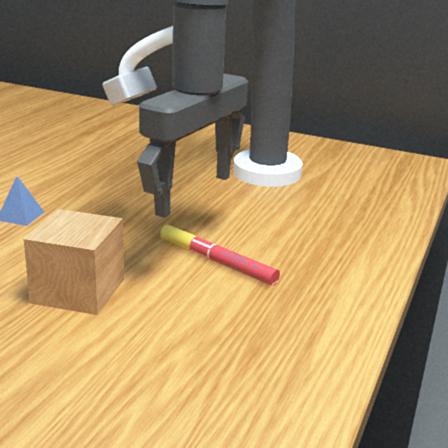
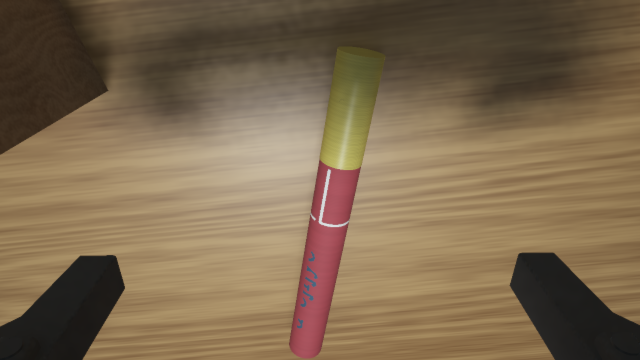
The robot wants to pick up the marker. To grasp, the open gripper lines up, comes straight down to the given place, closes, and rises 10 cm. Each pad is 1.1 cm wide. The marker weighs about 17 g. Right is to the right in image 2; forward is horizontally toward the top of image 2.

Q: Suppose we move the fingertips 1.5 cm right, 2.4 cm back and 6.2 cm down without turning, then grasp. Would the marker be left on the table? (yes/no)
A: no

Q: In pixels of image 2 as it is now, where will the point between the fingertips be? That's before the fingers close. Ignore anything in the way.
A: (352, 218)

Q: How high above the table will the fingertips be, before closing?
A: 0.4 cm
